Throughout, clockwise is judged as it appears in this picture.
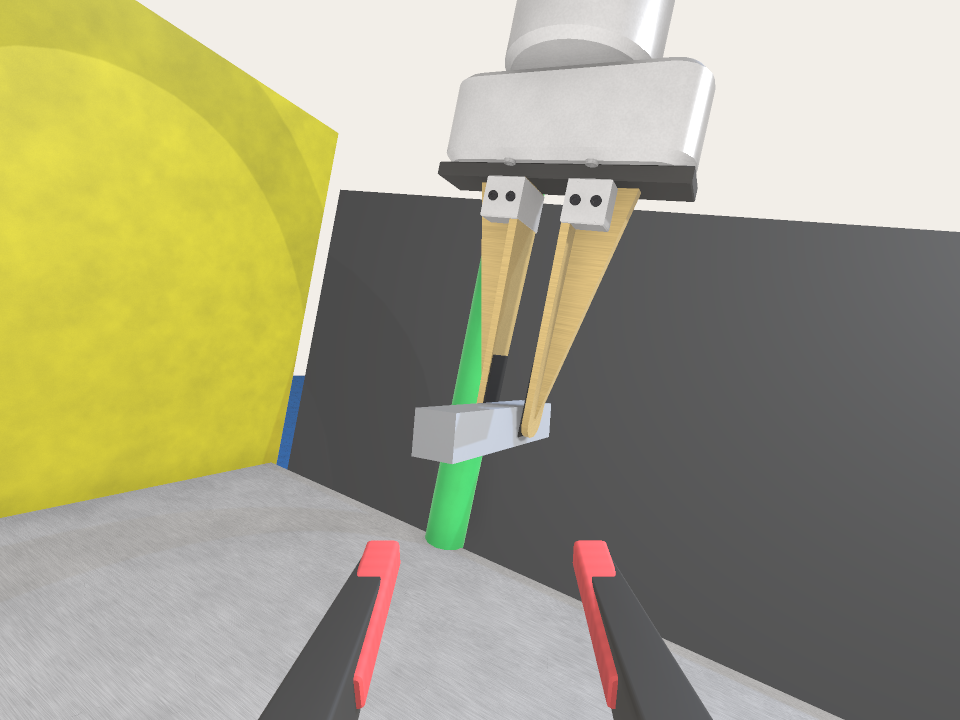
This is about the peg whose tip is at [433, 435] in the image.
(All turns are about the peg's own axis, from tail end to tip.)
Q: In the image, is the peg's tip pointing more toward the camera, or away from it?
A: toward
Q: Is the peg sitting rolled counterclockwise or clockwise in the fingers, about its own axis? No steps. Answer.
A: counterclockwise
